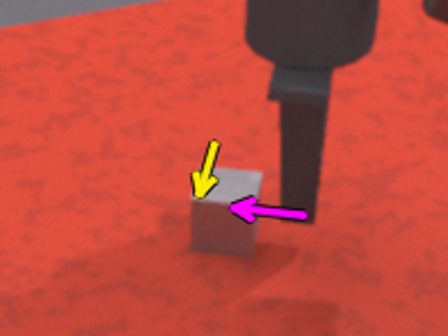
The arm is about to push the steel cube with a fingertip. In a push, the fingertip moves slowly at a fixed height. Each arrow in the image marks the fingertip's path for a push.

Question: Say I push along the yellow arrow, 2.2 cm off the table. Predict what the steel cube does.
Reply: It slides, and turns counterclockwise by about 30° (seen from above).

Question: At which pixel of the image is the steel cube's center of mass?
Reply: [226, 211]

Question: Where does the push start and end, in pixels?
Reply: From [214, 144] to [199, 194]
